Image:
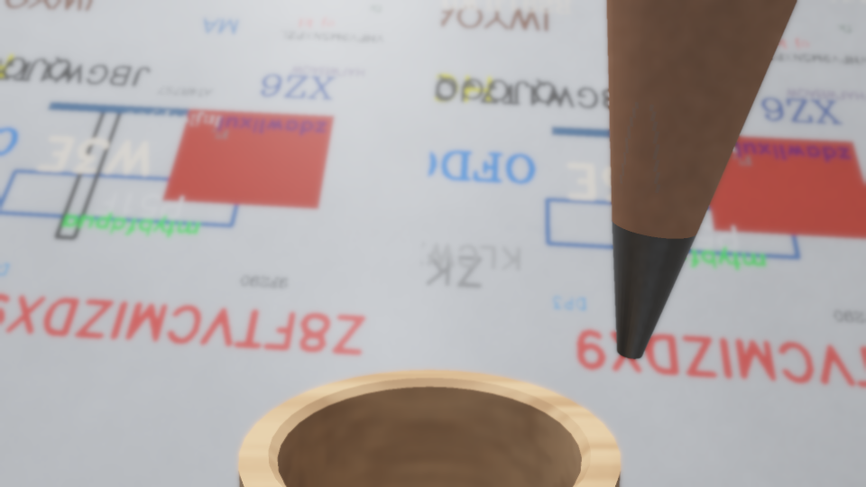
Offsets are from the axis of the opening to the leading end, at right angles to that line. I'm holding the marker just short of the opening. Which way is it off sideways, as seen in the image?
Right.

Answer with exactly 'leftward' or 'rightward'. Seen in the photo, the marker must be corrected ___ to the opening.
leftward

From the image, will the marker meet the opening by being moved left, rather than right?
Yes

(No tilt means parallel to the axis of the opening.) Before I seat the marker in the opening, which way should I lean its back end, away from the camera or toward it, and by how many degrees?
Away from the camera, by 9 degrees.

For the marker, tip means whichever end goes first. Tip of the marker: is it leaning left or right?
Left.

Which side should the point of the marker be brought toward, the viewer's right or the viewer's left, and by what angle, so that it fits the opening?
The viewer's right, 5°

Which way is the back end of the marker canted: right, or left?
It's canted right.
